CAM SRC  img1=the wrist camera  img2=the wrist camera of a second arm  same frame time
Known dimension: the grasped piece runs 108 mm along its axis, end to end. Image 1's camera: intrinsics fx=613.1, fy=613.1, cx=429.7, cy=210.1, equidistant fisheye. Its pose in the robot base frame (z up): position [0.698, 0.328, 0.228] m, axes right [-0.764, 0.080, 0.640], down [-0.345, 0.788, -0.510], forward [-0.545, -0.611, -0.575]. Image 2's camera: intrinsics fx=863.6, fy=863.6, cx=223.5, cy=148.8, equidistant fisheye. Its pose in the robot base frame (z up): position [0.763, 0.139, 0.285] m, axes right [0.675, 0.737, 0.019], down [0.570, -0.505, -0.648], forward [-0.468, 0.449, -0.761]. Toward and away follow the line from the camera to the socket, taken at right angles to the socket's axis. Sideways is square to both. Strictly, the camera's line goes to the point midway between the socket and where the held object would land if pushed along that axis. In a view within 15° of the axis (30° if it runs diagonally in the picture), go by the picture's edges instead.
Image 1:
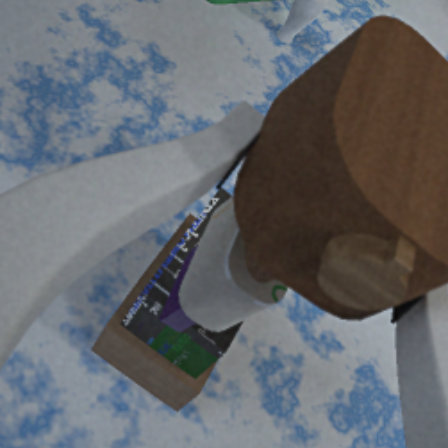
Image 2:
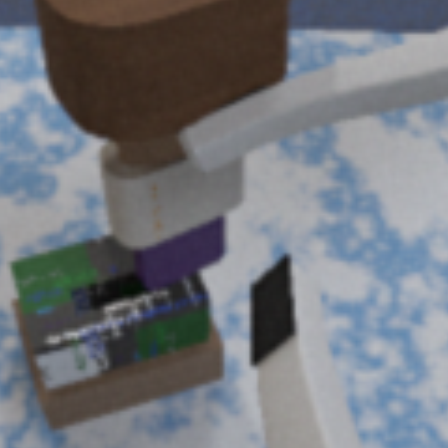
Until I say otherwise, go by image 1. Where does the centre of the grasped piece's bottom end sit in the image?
[179, 293]

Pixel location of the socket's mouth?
[207, 261]

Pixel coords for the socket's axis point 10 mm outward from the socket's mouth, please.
[219, 248]

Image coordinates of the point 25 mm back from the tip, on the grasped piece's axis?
[217, 268]

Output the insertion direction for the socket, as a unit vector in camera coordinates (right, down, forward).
[-0.64, 0.51, 0.57]

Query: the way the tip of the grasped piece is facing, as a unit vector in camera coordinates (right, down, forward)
[-0.74, 0.39, 0.54]

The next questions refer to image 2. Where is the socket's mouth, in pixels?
[120, 288]

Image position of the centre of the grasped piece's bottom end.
[182, 270]

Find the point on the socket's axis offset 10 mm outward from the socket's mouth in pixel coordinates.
[117, 271]

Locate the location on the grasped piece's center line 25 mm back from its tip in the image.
[177, 214]

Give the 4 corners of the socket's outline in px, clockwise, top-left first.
[69, 290], [162, 263], [171, 287], [77, 315]

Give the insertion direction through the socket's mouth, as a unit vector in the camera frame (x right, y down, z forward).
[-0.02, 0.65, 0.76]

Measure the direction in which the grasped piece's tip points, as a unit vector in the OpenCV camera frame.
[0.02, 0.76, 0.65]

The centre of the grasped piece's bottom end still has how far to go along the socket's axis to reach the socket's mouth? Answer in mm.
3.3 mm

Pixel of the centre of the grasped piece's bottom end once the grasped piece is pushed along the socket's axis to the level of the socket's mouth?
[182, 276]

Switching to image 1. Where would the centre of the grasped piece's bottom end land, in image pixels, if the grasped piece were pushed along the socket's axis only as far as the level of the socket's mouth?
[175, 298]

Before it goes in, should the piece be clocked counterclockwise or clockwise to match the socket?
clockwise

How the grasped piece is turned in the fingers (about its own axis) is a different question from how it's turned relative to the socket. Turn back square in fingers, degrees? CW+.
+10°

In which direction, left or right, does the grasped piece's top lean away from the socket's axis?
right

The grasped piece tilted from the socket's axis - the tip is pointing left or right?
left

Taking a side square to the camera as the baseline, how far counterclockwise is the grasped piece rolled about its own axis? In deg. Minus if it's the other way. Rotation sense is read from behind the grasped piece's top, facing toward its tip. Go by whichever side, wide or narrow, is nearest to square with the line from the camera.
29

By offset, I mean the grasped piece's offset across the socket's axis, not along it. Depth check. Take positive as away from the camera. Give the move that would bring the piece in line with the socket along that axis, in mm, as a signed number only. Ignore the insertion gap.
+19.9

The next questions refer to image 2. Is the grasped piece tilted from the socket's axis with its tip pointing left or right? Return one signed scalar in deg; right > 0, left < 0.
1

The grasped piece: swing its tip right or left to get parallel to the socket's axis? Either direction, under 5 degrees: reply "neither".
neither
